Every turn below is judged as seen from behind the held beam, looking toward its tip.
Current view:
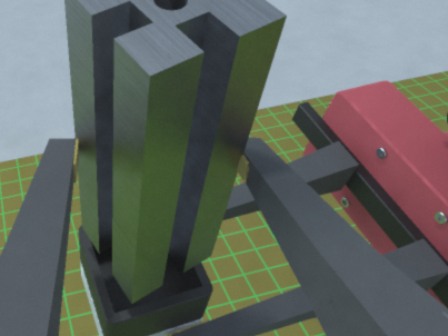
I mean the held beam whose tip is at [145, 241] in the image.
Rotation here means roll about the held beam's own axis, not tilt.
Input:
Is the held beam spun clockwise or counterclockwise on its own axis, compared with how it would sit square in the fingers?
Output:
Counterclockwise
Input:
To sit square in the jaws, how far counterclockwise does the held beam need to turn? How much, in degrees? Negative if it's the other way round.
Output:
-31
